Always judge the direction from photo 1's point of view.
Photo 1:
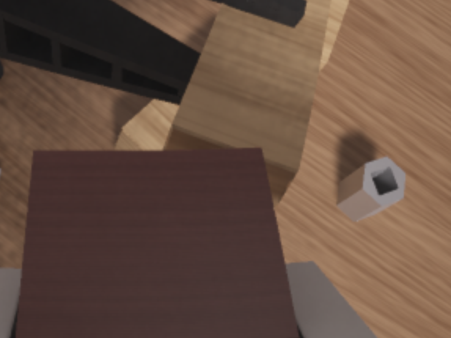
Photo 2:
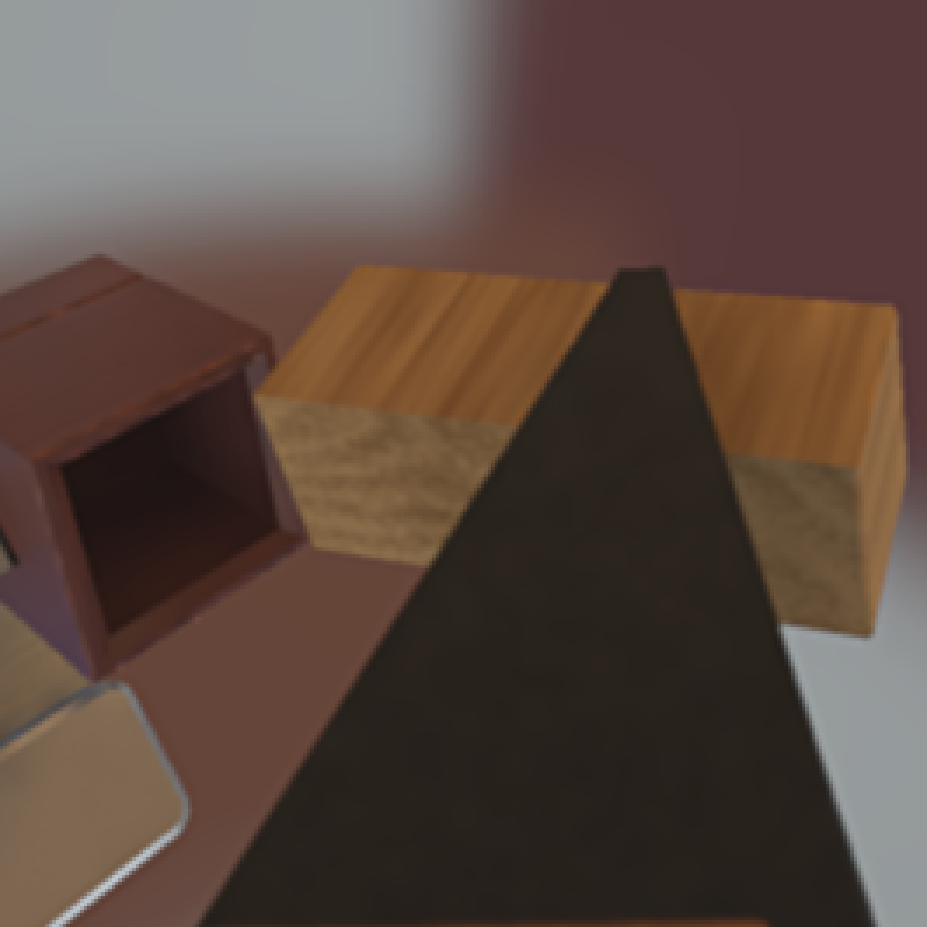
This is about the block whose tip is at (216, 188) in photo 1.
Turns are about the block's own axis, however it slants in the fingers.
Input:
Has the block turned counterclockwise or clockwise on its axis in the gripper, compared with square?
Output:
clockwise
